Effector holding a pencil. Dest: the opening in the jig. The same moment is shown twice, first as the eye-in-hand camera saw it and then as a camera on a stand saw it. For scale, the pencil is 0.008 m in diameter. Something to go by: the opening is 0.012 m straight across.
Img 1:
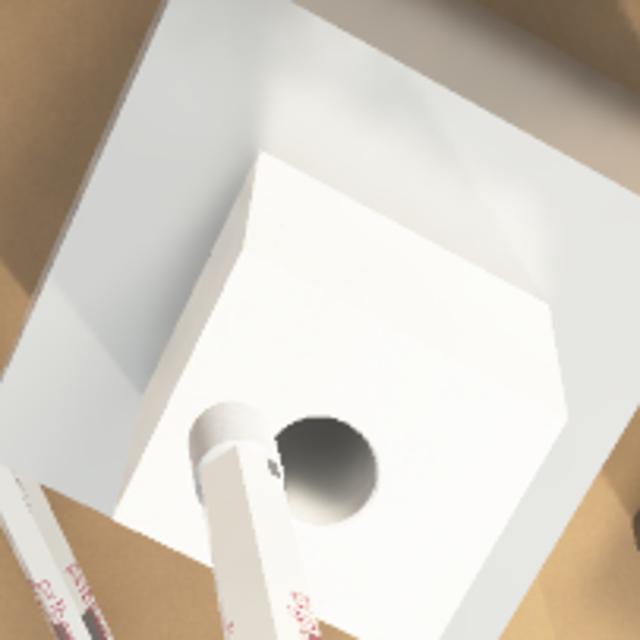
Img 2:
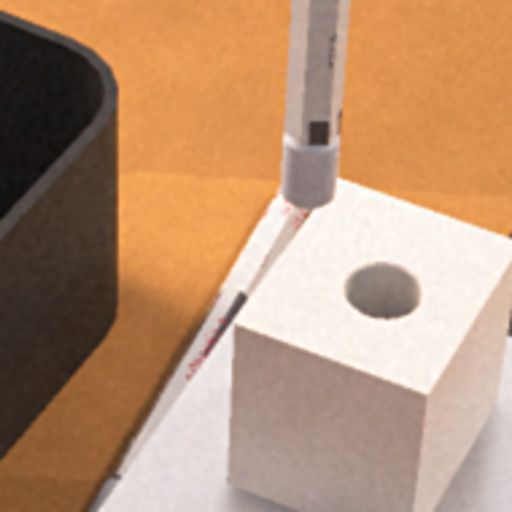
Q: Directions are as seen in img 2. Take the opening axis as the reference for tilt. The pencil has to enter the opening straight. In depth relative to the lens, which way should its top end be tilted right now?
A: Toward the lens

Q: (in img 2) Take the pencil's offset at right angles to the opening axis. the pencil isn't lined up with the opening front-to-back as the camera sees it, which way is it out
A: forward, toward the camera

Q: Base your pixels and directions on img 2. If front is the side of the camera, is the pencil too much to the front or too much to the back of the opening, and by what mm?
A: Too much to the front, 8.9 mm.

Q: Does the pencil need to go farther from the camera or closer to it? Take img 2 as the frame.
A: Farther from the camera, by 8.9 mm.

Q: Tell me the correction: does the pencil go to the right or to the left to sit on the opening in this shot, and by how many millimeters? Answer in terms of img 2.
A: To the right, 12.4 millimeters
